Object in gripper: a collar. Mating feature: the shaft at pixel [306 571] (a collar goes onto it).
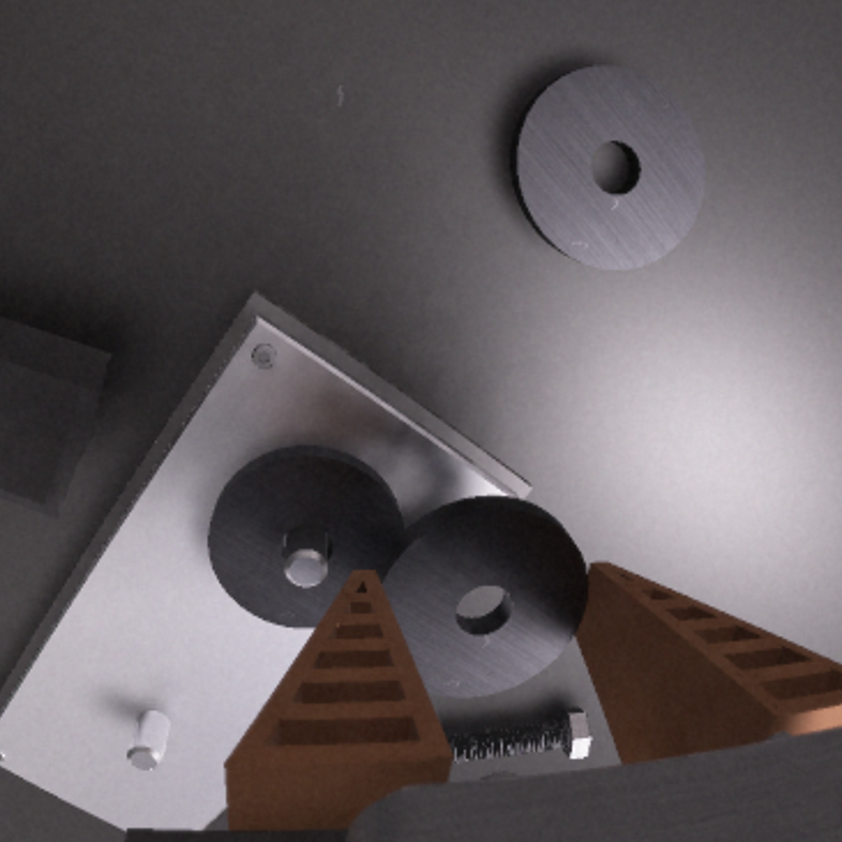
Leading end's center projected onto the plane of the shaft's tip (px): (469, 570)
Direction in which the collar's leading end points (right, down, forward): [0.01, -0.42, 0.91]
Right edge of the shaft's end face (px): (322, 568)
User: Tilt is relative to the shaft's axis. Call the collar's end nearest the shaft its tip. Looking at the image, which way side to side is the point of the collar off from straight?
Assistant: Left
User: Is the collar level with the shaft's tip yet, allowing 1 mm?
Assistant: No
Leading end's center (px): (476, 593)
